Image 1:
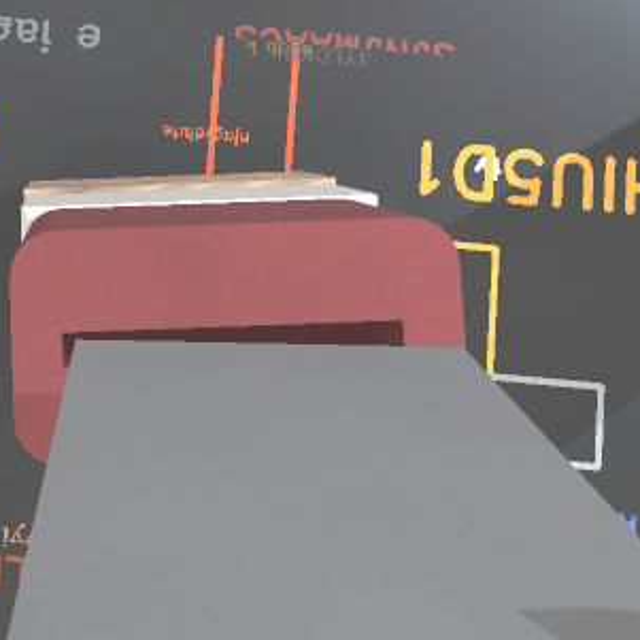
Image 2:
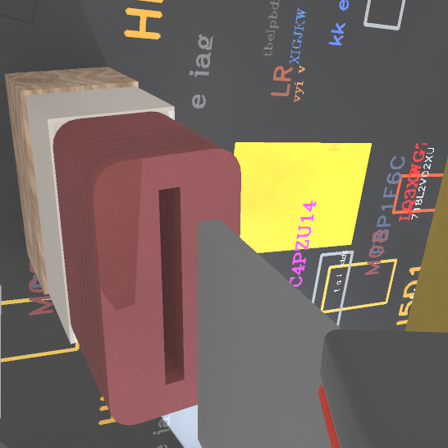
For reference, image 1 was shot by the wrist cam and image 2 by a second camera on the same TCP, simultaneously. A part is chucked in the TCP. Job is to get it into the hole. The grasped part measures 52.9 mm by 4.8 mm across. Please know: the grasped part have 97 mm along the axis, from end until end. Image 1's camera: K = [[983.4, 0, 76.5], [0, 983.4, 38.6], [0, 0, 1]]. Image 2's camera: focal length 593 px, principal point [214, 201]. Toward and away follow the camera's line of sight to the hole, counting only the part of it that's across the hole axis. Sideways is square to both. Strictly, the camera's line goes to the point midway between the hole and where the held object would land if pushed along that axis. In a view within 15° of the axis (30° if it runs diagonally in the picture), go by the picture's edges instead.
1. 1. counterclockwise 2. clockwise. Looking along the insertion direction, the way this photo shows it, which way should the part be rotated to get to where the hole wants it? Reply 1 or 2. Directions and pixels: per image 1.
1
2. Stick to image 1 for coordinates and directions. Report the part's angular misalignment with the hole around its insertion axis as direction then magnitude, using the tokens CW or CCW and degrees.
CW 2
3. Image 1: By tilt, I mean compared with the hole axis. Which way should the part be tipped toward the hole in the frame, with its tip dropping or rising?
dropping
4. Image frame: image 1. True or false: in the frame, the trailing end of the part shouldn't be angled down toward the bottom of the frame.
True
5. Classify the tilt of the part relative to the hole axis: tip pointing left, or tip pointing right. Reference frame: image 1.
right
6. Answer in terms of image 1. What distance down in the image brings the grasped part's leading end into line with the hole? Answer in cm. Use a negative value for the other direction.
0.14
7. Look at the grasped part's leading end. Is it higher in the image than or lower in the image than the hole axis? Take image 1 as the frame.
higher
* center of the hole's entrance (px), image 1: [233, 343]
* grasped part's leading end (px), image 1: [266, 360]
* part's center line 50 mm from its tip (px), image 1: [333, 562]
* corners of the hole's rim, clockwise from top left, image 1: [61, 332], [402, 320], [405, 354], [62, 367]
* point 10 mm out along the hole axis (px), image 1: [244, 358]
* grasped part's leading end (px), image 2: [207, 334]
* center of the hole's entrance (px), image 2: [172, 291]
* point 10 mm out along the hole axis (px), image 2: [188, 312]
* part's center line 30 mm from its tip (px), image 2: [262, 416]
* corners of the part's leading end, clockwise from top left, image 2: [197, 221], [219, 218], [217, 434], [197, 438]
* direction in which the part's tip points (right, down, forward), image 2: [-0.33, -0.27, 0.91]
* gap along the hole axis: 1.73 cm
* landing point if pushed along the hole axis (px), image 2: [177, 297]
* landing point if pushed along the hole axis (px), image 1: [245, 334]
